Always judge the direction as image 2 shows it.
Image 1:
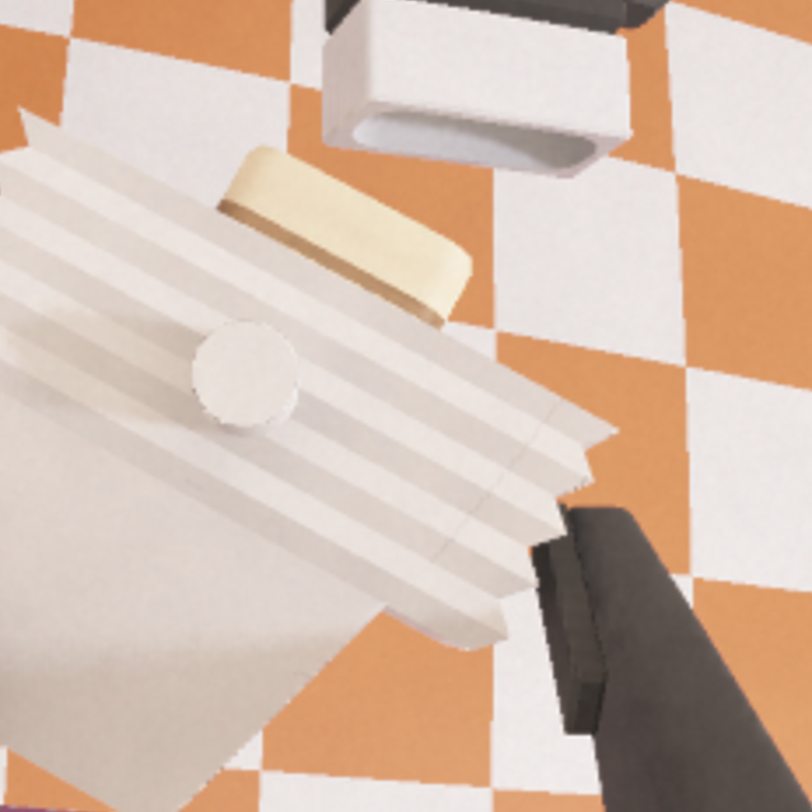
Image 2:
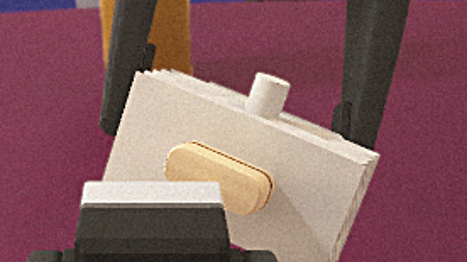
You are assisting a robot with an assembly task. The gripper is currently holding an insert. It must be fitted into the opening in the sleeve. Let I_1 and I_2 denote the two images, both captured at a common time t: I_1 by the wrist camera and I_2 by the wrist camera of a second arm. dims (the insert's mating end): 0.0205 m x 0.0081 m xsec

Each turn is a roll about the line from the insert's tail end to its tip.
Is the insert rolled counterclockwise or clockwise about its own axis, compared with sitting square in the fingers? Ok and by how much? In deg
Clockwise, 2°
